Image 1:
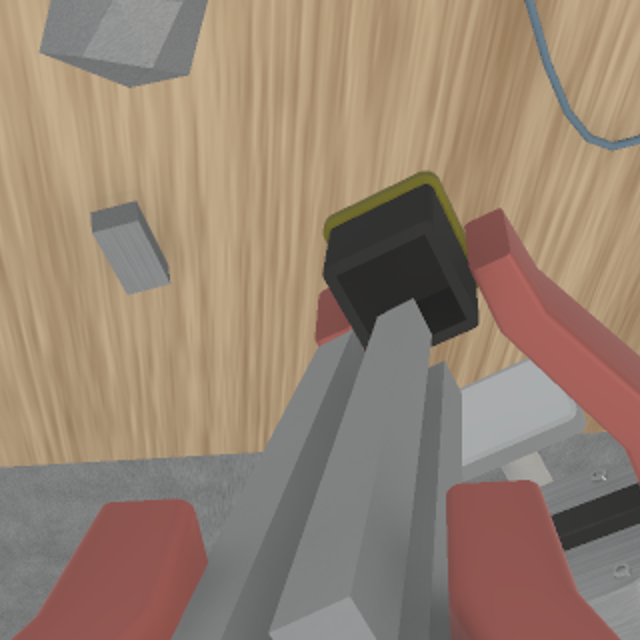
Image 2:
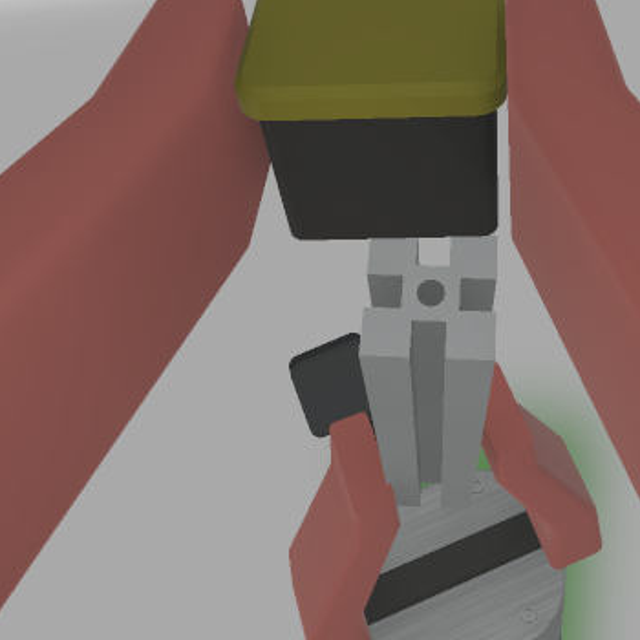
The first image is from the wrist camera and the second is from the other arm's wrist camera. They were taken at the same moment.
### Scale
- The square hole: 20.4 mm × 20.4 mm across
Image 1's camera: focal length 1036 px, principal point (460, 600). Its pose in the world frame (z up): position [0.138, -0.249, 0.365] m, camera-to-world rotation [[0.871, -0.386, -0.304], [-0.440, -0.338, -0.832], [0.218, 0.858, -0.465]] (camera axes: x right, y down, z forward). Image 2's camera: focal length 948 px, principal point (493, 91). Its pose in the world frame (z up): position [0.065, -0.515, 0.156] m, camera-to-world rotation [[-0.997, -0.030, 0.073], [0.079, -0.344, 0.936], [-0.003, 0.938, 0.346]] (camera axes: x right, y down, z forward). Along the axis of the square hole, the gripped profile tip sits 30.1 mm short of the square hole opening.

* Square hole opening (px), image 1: (402, 298)
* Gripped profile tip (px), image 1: (390, 371)
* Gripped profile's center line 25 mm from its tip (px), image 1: (381, 409)
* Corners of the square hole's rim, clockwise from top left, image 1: (335, 276), (424, 234), (466, 319), (381, 357)
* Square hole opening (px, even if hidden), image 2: (400, 160)
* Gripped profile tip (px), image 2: (431, 292)
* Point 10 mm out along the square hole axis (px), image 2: (407, 209)
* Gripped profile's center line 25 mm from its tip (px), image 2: (431, 345)
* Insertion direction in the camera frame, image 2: [-0.03, -0.73, -0.69]
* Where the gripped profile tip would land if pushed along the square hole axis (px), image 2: (413, 159)
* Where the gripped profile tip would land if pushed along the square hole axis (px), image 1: (394, 301)
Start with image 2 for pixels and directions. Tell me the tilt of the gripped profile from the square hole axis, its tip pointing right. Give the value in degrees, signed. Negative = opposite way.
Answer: +2
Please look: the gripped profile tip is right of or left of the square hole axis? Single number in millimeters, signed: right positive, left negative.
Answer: +1.8
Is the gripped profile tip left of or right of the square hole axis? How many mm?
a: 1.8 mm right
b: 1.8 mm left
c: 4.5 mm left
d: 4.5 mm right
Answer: a
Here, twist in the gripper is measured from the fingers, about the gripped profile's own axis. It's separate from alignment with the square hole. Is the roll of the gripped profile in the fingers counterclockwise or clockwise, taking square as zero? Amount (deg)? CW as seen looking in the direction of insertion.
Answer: 23° counterclockwise
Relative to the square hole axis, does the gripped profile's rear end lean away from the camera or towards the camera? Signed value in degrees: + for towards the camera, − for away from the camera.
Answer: -14
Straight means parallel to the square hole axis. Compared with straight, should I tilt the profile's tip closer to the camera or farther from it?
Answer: Farther from the camera.
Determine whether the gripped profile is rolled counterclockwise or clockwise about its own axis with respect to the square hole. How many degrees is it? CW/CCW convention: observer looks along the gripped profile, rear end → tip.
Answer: 1° counterclockwise
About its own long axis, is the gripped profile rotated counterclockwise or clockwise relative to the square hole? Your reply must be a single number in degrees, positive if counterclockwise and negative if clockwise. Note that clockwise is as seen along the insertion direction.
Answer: +1
